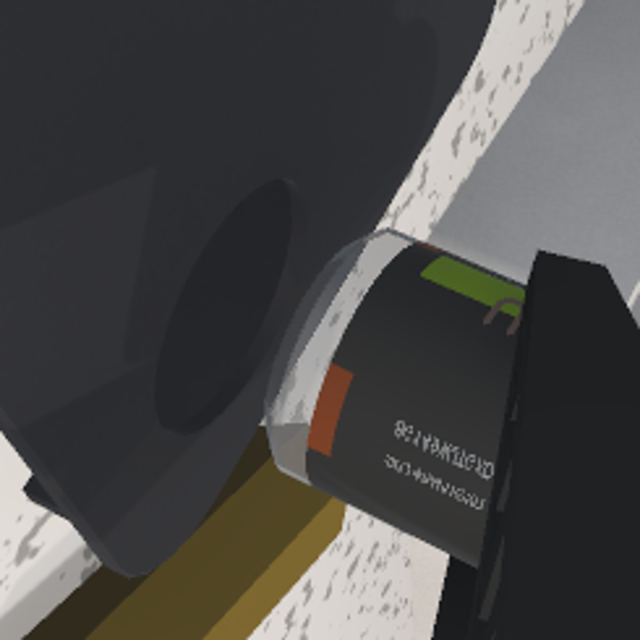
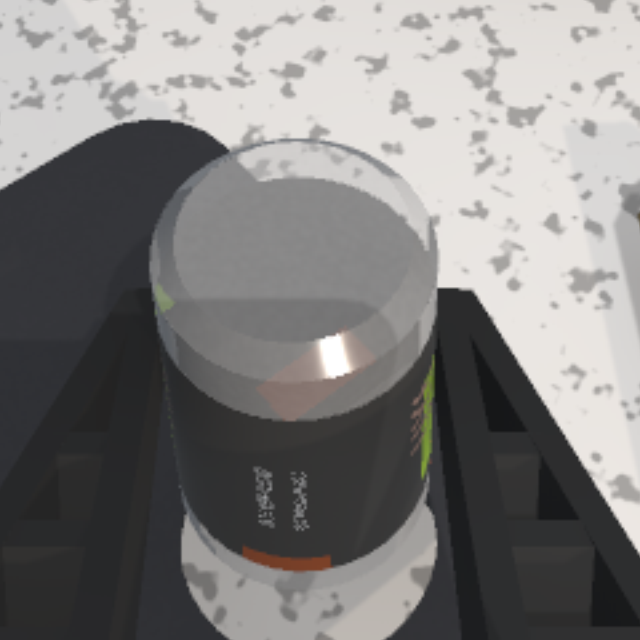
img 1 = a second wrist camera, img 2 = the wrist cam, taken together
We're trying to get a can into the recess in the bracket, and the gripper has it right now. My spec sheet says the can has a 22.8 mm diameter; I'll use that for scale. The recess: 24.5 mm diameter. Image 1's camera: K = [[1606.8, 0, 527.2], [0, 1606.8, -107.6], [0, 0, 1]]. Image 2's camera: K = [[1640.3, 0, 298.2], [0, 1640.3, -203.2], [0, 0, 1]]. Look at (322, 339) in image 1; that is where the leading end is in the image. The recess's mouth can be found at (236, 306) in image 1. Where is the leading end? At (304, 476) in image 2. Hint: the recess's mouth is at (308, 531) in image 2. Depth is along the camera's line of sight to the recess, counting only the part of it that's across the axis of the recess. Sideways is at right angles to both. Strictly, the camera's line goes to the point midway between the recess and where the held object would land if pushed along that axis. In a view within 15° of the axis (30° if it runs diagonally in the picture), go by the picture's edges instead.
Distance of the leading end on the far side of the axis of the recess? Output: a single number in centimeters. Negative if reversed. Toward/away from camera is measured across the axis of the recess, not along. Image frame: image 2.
0.07

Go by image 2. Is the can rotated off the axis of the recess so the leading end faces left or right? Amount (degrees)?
0°

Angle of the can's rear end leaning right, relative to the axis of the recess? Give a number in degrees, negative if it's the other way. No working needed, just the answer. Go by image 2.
0
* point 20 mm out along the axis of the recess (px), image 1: (429, 392)
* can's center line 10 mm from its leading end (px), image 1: (420, 384)
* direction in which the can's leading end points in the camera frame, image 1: [-0.90, -0.30, 0.32]
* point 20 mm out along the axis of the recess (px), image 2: (300, 416)
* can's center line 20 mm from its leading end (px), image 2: (298, 353)
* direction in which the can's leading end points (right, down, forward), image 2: [0.03, 0.78, 0.63]
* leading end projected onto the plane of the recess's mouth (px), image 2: (307, 524)
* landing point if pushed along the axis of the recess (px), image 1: (240, 302)
